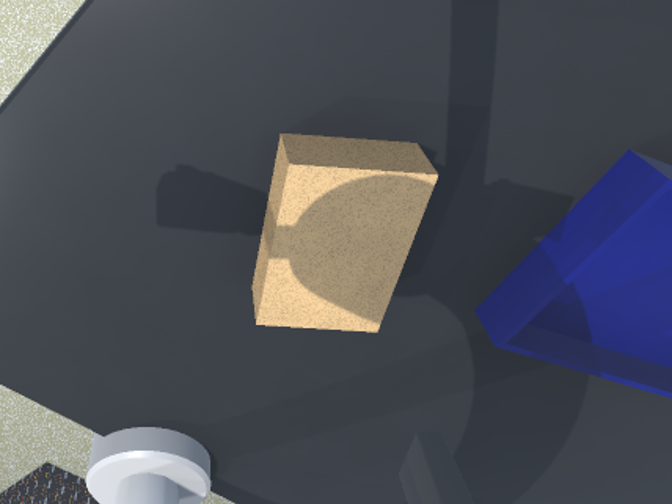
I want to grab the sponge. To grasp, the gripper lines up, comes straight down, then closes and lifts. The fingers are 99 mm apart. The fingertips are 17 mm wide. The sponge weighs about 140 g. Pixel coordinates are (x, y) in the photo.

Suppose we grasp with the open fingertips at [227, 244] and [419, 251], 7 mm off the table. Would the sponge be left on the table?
No.
